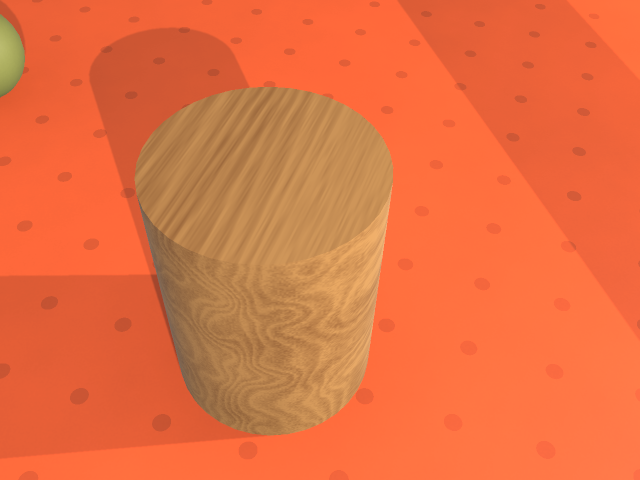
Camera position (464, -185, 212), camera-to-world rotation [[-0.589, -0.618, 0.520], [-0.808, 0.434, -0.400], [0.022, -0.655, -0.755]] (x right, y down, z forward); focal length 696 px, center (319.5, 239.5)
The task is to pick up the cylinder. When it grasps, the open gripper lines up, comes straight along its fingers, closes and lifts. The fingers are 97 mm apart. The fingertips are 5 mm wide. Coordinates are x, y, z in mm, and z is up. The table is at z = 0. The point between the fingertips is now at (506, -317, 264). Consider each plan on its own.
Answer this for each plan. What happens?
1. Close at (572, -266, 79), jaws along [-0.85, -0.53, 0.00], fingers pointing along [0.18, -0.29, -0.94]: It's held firmly, and lifts cleanly.
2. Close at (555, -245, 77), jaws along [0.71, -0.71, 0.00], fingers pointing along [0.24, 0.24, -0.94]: A finger hits the cylinder on the way in.
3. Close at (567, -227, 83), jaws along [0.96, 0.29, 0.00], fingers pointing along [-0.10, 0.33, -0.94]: It slips out as the fingers close.
